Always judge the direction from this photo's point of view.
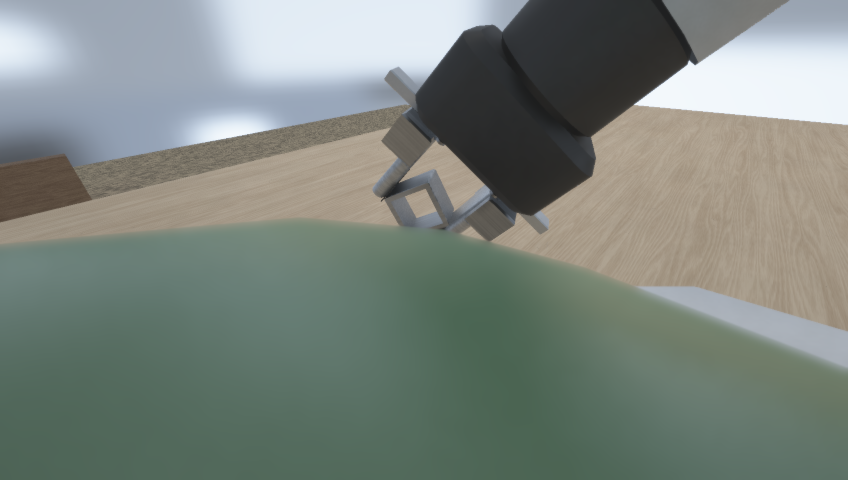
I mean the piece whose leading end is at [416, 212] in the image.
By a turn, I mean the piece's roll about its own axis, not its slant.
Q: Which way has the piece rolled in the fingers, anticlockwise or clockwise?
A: clockwise
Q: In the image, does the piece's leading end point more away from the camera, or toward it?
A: toward
